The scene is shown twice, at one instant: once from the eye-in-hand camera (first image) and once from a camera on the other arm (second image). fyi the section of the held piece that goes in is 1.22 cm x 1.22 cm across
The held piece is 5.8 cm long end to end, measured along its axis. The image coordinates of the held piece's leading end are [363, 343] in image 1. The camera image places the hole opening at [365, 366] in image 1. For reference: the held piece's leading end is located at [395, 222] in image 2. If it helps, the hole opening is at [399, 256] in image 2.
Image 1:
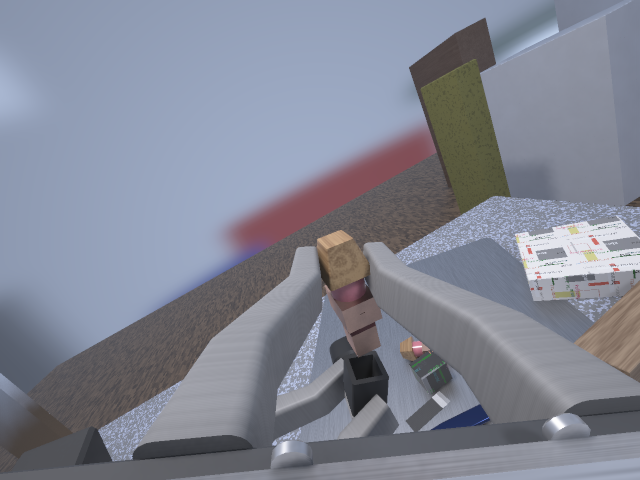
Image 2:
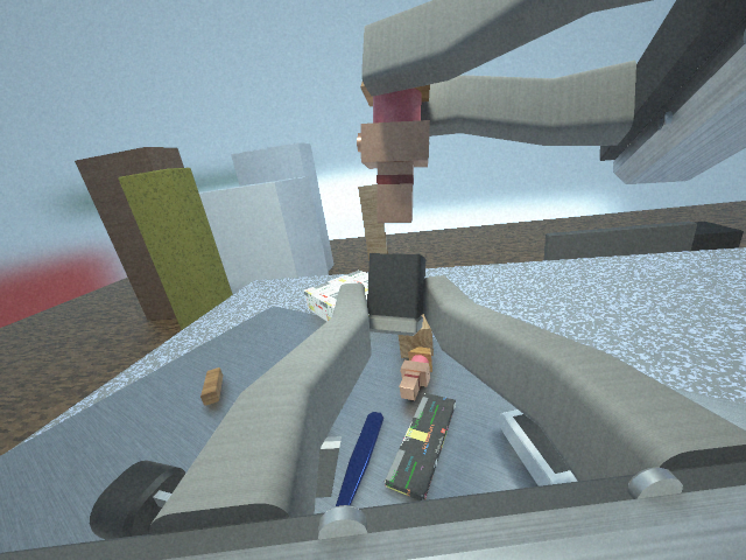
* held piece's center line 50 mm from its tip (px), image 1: [338, 255]
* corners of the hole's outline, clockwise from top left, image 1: [348, 358], [372, 354], [383, 375], [356, 380]
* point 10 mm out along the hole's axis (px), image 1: [365, 350]
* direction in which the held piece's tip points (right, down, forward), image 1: [0.27, 0.88, 0.38]
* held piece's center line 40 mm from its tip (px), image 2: [396, 103]
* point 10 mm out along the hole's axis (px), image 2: [400, 229]
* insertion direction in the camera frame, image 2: [-0.05, 1.00, -0.01]
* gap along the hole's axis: 12.5 mm
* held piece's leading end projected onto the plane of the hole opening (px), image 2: [393, 256]
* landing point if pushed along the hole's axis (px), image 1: [363, 363]
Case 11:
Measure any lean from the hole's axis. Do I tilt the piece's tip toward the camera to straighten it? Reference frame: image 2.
Yes.
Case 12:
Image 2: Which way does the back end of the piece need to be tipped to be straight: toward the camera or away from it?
The back end needs to be tipped away from the camera.
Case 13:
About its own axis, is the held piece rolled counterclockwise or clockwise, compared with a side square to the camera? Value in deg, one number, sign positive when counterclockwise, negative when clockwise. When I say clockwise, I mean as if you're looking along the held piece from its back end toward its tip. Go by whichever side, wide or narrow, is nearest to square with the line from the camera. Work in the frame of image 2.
-5
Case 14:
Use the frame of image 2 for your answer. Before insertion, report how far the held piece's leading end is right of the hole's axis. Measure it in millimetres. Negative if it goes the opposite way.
-2.0
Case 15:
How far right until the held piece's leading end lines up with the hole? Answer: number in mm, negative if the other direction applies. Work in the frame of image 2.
2.0
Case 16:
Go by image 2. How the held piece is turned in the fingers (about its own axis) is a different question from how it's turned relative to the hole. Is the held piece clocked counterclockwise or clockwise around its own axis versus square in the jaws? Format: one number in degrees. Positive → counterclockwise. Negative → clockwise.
14
